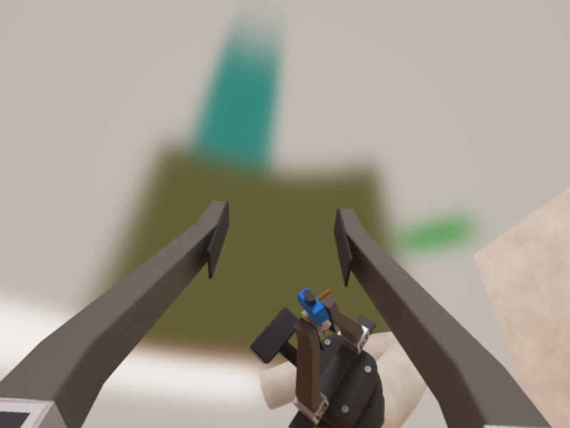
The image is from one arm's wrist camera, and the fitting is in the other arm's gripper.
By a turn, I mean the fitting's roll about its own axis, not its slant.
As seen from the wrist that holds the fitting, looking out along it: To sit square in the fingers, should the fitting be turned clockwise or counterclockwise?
clockwise
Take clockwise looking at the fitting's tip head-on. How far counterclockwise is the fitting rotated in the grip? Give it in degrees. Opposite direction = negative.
-17.8
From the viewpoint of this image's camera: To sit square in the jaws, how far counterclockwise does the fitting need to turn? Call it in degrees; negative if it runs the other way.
+17.8
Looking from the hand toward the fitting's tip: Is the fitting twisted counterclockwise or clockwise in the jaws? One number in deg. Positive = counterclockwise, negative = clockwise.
+17.8
